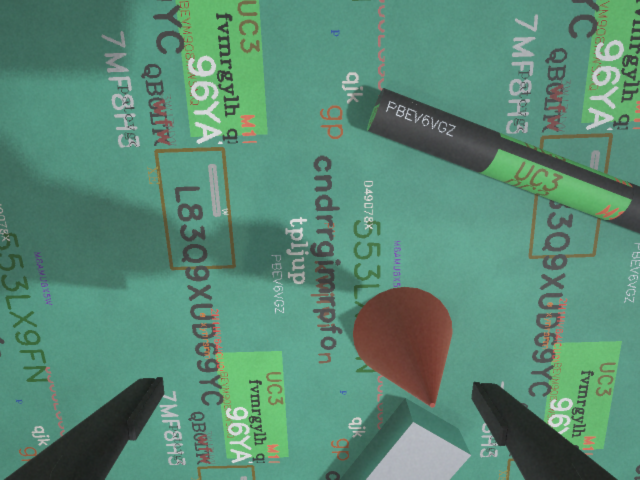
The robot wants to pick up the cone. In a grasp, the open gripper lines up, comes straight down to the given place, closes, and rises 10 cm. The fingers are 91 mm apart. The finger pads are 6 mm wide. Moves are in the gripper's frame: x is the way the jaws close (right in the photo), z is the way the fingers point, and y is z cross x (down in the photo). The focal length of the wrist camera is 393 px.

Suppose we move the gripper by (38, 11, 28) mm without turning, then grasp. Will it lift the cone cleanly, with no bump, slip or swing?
Yes.
